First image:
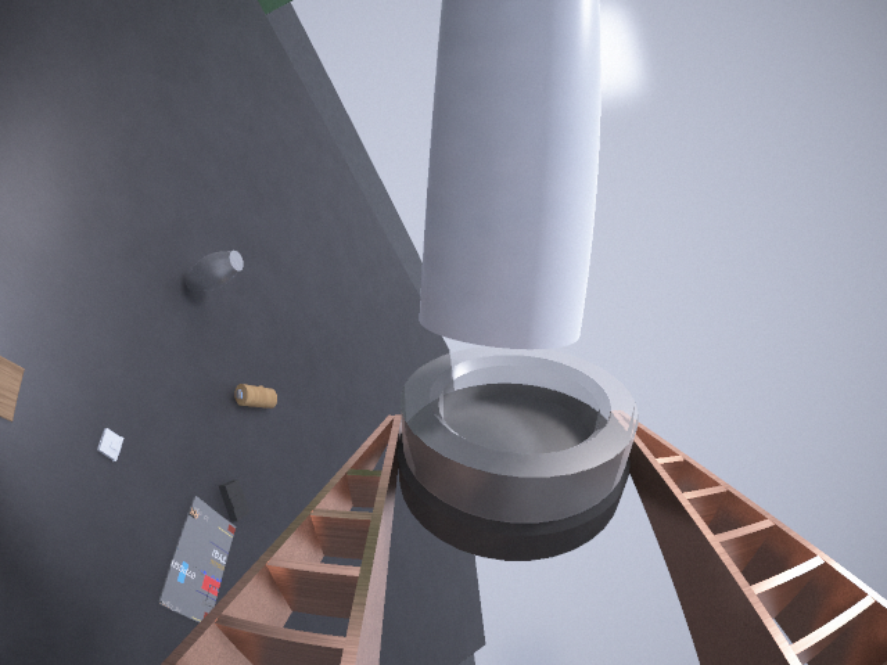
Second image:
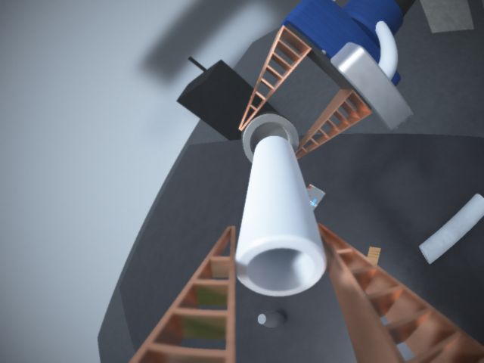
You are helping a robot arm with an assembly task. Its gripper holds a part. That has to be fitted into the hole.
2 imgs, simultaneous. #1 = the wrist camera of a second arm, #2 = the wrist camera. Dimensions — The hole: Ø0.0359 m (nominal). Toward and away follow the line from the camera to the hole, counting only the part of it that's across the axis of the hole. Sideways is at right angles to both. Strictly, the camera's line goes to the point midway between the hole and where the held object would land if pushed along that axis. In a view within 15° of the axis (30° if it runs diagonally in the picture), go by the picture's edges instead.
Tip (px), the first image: x=499, y=324
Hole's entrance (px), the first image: x=521, y=395
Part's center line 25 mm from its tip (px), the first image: x=510, y=205
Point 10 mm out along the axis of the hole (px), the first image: x=525, y=353
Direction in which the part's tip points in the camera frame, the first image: [-0.07, 0.96, 0.27]
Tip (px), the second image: x=274, y=155
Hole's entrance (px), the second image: x=271, y=143
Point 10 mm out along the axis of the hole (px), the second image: x=273, y=145
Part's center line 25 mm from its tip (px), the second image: x=275, y=165
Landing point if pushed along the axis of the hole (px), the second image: x=271, y=150
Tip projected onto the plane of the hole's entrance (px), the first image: x=496, y=382

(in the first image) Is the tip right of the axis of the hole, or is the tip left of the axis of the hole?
Left

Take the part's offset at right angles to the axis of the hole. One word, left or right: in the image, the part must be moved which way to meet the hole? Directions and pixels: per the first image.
right

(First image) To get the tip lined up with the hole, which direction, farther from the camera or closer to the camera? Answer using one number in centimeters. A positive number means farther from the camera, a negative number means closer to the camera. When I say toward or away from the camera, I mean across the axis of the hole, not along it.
-0.44

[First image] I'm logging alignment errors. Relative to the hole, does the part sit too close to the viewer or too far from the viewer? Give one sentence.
It sits too far from the viewer.

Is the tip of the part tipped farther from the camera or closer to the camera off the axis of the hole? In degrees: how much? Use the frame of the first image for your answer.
8° closer

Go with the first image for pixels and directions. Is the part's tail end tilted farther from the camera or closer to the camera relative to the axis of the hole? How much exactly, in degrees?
8° farther

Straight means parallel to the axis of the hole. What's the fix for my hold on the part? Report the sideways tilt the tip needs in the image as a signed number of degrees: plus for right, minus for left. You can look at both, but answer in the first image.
2°

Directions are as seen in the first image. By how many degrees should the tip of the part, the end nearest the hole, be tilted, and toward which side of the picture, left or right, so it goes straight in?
2° to the right

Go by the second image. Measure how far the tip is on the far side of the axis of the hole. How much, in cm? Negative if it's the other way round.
0.64
